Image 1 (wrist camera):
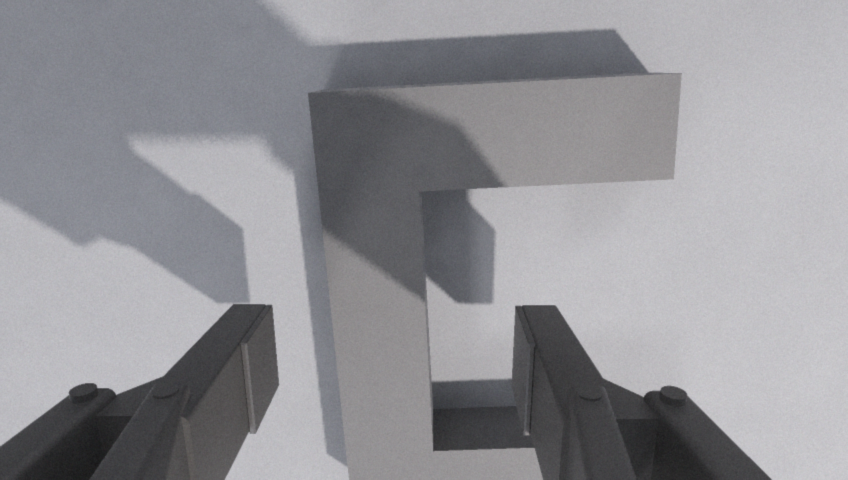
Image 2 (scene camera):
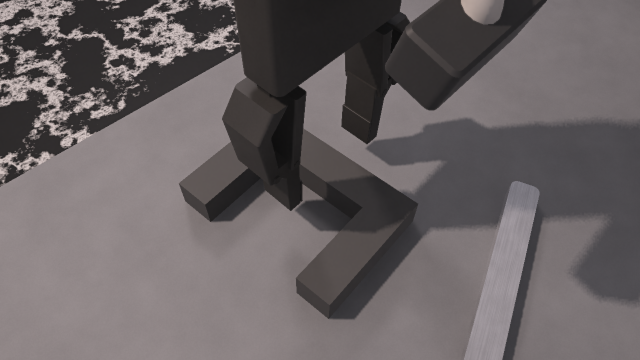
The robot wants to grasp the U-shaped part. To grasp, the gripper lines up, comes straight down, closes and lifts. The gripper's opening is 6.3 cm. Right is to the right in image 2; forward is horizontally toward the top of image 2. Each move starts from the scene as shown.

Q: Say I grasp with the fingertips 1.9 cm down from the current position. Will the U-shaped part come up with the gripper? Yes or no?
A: Yes

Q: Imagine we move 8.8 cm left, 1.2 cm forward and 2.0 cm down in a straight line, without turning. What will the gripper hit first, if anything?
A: The U-shaped part

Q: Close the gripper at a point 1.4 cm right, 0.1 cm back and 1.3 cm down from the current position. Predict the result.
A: It's held firmly, and lifts cleanly.

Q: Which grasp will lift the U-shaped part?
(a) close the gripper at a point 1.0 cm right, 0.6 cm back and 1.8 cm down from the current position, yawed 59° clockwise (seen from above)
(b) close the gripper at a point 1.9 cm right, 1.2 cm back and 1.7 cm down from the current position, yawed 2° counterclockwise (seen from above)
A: (b)

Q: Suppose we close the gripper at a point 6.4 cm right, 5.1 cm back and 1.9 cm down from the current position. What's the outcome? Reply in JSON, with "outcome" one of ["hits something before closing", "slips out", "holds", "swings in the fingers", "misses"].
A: {"outcome": "misses"}
